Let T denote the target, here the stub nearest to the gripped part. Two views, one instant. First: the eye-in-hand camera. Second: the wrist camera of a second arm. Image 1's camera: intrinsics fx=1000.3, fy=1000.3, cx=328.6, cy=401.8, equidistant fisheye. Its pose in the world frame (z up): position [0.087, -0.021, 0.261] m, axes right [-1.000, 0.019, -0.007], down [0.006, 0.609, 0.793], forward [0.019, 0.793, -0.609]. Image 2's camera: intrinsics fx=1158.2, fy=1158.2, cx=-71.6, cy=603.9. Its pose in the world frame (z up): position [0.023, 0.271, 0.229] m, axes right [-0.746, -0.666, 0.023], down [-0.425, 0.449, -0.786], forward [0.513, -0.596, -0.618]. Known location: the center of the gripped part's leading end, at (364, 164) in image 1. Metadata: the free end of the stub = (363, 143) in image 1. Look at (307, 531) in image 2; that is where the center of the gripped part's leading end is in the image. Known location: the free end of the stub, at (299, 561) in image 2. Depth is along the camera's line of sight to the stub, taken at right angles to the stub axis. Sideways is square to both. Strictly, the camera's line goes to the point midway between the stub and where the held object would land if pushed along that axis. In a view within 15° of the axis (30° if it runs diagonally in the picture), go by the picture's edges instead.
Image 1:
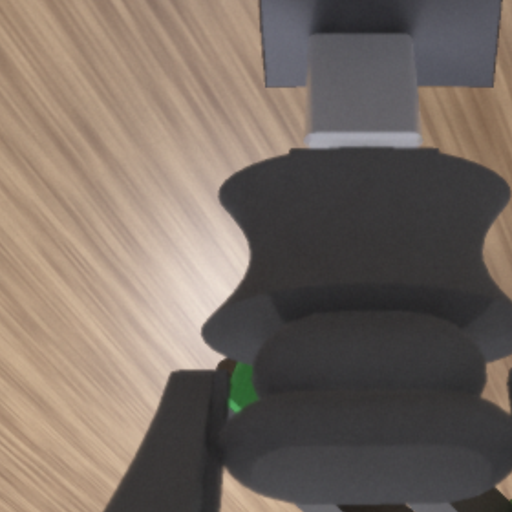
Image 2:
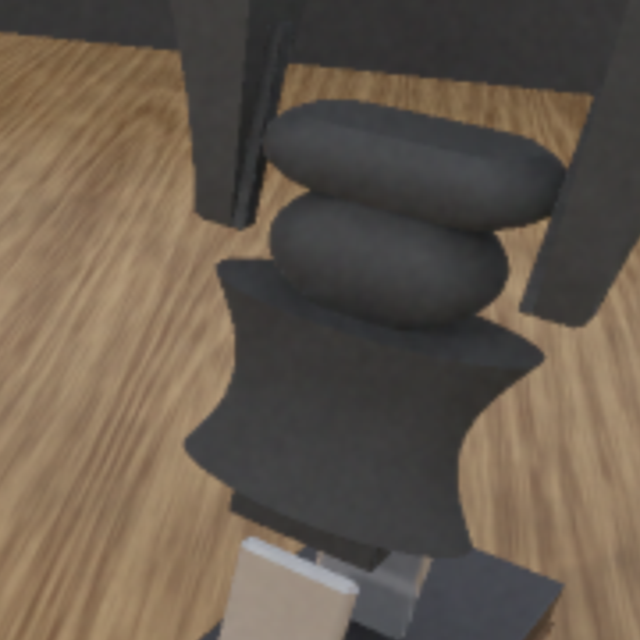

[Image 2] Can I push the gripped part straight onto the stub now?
Yes. It's lined up and straight, so guide it straight on.
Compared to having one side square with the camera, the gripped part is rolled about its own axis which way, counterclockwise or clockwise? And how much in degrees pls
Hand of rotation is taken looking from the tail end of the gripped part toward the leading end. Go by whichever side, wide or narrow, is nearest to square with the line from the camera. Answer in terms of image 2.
clockwise, 19°
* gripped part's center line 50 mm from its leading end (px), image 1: (369, 371)
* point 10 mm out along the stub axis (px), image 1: (364, 176)
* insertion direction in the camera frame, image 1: [0.01, -0.79, 0.61]
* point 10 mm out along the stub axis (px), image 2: (312, 515)
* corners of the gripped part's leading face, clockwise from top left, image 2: (226, 511), (250, 492), (392, 552), (370, 574)
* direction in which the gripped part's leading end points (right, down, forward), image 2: [-0.02, 0.79, 0.62]
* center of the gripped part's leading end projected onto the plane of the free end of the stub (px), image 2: (299, 561)
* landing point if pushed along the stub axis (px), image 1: (363, 143)
